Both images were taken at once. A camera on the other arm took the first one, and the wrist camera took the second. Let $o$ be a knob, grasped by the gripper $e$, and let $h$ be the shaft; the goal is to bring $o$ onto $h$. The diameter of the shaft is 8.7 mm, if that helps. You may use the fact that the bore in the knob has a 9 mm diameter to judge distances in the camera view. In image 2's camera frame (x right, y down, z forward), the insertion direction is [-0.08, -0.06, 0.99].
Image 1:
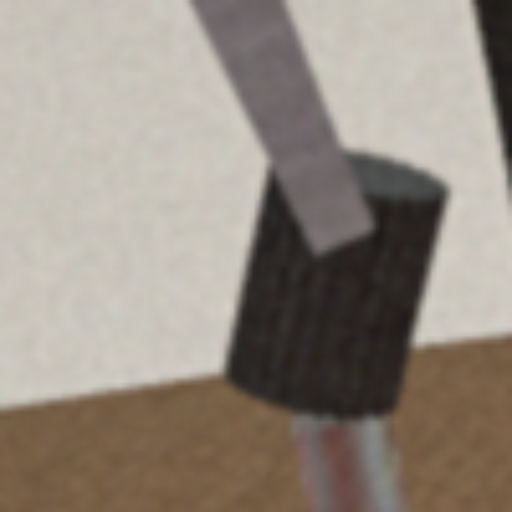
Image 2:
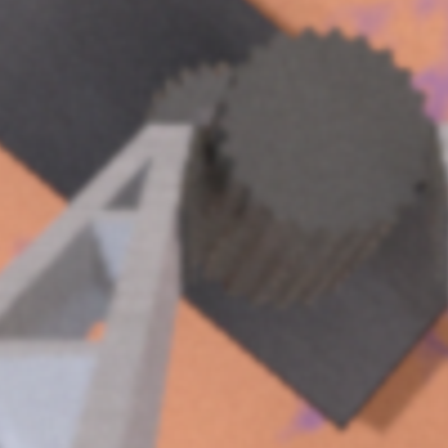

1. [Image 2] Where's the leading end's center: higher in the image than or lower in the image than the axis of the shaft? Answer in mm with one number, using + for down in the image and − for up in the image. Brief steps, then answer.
Leading end at [274, 212], shaft at [239, 182]
Gap along the axis ≈ 3.3 mm
Pushed straight on, it lands at [272, 208]
Its miss has a component of 26.2 px down in the image
Scale that way ≈ 12.57 px/mm
Offset = 26.2 / 12.57 = 2.1 mm
Final answer: 2.1
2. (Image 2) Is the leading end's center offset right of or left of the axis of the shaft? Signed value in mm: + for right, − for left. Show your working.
Leading end at [274, 212], shaft at [239, 182]
Gap along the axis ≈ 3.3 mm
Pushed straight on, it lands at [272, 208]
Its miss has a component of 33.0 px right
Scale that way ≈ 12.6 px/mm
Offset = 33.0 / 12.6 = 2.6 mm
Final answer: 2.6
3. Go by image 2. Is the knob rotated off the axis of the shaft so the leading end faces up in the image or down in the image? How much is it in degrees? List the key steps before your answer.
Leading end at [274, 212]
10 mm back along its center line: [300, 173]
If it were straight, that would be at [283, 226]
The difference has a component of 51.9 px up in the image
At about 13.6 px/mm, that's 51.9 / 13.6 = 3.8 mm
Its rear end leans asin(3.8 / 10) = 22° that way, so its leading end points down in the image
Final answer: Down, 22 degrees
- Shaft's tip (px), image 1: [339, 413]
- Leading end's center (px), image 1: [310, 388]
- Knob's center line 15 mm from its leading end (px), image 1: [347, 225]
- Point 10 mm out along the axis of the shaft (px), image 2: [245, 194]
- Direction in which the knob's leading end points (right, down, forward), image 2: [-0.21, 0.32, 0.92]
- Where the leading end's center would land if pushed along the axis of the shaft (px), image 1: [316, 424]
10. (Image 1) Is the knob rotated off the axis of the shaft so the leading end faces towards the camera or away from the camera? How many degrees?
Away, 9 degrees
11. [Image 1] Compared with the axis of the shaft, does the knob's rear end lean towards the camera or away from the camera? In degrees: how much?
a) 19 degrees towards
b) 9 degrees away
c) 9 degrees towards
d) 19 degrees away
c
